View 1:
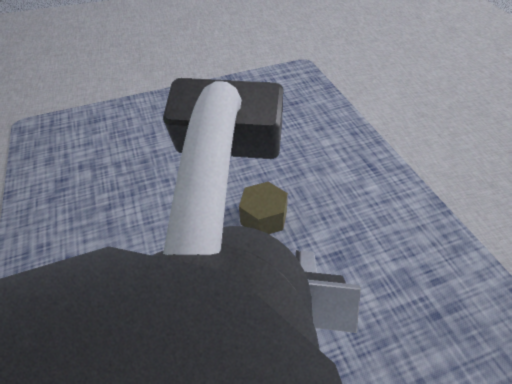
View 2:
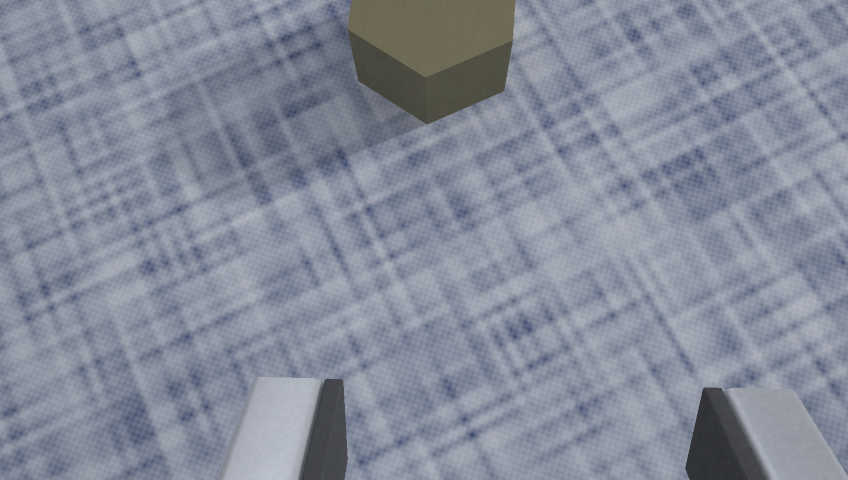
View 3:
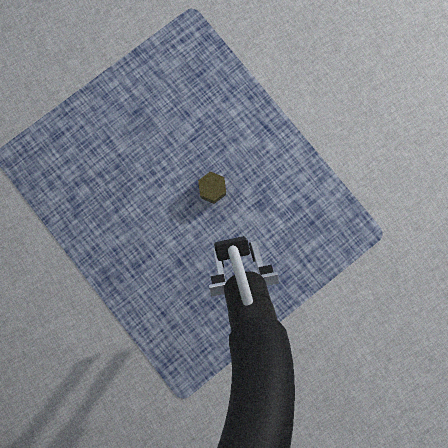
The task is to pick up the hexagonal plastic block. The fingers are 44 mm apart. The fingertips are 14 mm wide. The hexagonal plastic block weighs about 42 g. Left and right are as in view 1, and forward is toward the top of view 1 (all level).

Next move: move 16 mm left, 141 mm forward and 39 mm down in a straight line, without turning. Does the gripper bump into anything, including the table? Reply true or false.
false
